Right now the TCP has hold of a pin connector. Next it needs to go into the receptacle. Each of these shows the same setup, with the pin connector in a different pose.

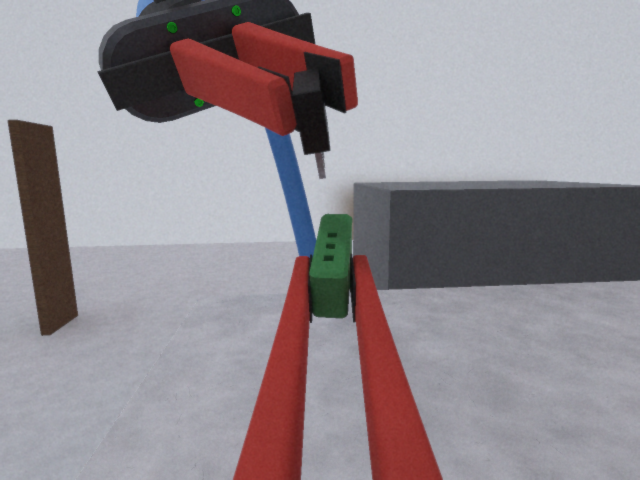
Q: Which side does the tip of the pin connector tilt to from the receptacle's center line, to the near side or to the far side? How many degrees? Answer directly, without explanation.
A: 4° to the far side
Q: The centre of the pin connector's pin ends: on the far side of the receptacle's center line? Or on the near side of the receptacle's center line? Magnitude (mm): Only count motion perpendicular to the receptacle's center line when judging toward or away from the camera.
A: 10 mm to the far side
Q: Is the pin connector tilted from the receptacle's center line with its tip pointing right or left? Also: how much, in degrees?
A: 7° right
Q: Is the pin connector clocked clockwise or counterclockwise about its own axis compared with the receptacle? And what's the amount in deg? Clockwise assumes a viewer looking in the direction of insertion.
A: 7° counterclockwise
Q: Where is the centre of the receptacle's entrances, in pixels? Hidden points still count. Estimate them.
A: (330, 245)

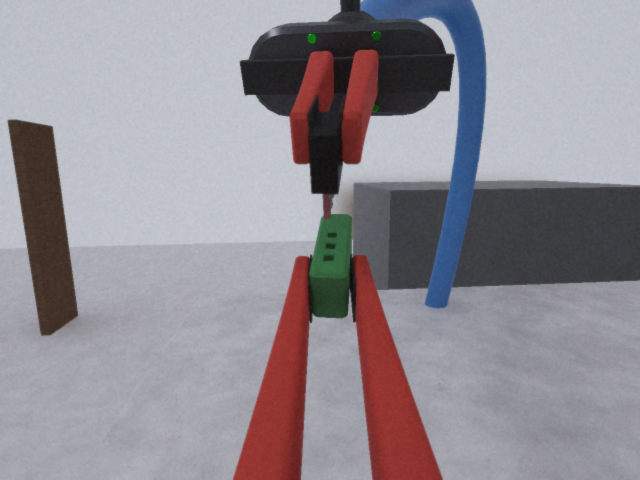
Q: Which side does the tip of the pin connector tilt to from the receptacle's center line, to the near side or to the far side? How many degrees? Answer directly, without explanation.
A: 0°
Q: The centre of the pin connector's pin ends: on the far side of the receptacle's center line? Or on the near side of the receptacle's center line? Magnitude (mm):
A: 0 mm
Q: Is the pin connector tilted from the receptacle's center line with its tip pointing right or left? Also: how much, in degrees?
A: 0°
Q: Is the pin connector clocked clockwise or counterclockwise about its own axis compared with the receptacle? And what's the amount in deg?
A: 0°
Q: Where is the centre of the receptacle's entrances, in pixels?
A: (330, 245)

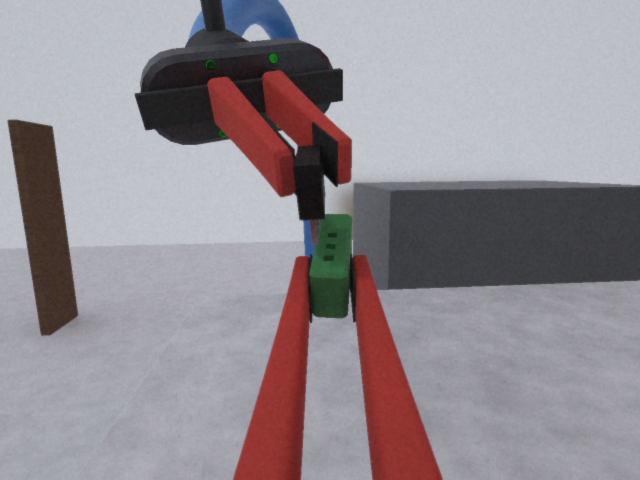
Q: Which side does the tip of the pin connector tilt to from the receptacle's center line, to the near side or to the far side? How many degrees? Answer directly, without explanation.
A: 6° to the near side
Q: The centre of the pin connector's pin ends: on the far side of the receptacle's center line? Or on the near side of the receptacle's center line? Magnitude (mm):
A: 1 mm to the far side
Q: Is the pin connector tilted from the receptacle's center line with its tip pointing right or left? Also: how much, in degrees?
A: 2° right
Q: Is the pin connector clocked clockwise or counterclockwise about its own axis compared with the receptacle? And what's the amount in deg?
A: 6° counterclockwise
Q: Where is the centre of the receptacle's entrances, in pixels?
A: (330, 245)

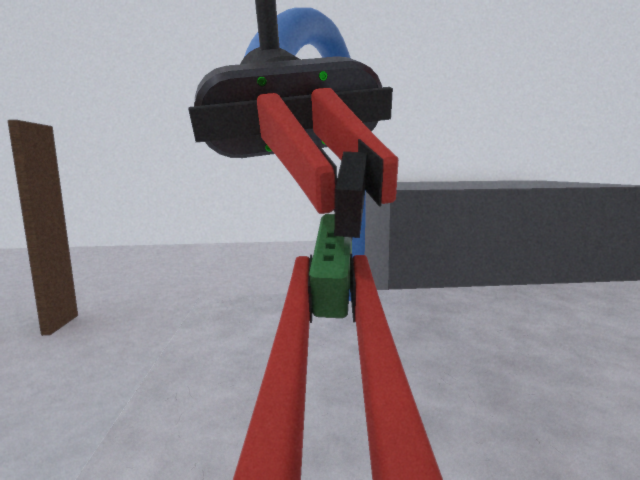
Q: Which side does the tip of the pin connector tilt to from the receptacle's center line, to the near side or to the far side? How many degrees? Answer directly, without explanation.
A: 7° to the far side
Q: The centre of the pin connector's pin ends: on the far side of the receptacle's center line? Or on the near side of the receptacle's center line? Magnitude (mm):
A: 0 mm
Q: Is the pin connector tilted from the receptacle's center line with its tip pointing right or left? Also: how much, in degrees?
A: 2° left
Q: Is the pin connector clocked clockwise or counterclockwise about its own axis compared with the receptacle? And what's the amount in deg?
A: 3° clockwise
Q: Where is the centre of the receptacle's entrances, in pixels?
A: (330, 245)

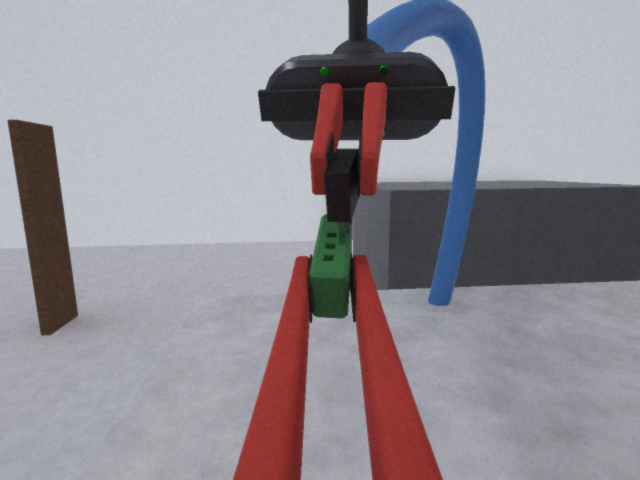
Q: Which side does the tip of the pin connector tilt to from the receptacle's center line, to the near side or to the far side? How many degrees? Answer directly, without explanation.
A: 2° to the near side
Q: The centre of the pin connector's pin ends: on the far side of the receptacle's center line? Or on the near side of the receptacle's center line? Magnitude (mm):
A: 9 mm to the far side
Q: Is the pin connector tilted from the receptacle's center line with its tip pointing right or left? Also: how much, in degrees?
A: 2° right
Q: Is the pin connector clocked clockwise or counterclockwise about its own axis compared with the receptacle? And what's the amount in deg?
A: 6° clockwise
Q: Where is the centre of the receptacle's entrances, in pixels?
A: (330, 245)

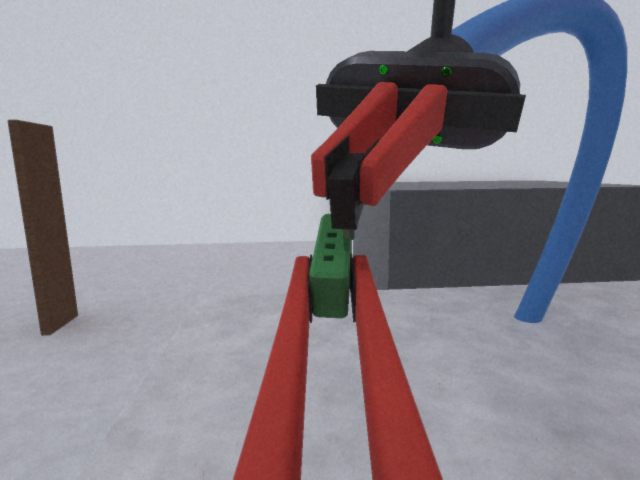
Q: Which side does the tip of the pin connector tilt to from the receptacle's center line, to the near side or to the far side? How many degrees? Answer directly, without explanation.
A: 2° to the near side
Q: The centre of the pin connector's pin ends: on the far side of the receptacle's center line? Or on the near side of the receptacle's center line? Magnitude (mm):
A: 4 mm to the far side
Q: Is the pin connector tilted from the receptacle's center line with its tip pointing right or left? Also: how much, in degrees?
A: 3° right
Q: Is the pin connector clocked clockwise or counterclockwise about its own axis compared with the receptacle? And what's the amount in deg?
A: 8° clockwise
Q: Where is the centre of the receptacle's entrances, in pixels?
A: (330, 245)
